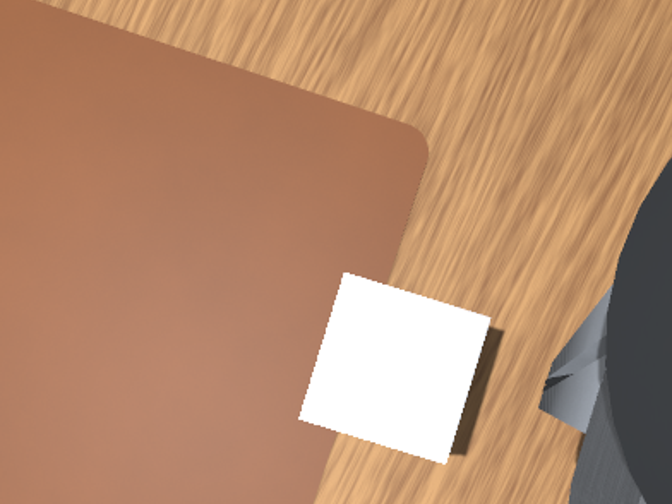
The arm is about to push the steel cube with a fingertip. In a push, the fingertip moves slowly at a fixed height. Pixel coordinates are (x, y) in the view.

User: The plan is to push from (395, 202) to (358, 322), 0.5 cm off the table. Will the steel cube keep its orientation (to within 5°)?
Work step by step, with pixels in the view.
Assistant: In the view, it goes mostly down.
The center of mass is at (391, 372). Projected to the push's height, it's at (388, 375).
The push's line passes left of the center of mass.
Pushing down, left of the center of mass, turns it counterclockwise.
Answer: No
